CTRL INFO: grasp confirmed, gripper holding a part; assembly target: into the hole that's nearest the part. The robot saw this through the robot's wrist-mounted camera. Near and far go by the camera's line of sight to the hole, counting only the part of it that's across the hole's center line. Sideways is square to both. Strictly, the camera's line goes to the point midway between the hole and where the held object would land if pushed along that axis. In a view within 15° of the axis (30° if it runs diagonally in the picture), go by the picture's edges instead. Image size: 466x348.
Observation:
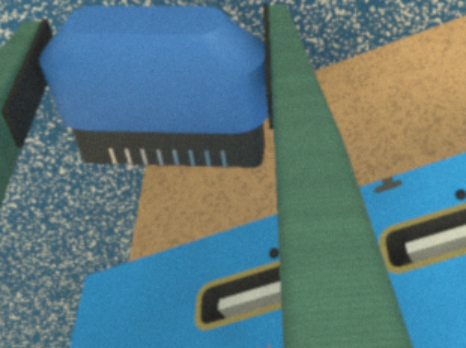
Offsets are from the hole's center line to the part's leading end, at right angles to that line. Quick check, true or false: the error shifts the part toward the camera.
False
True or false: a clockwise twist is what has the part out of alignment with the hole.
True
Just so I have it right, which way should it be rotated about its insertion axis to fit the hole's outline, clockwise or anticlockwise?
Anticlockwise
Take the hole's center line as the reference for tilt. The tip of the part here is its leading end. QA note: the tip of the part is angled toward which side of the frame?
Left
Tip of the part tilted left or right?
Left
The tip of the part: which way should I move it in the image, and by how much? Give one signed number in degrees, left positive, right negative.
-17°
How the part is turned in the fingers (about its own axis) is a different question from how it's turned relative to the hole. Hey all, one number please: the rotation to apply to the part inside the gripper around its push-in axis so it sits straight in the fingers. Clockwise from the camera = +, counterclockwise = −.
-7°
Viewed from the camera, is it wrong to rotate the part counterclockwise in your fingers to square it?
No
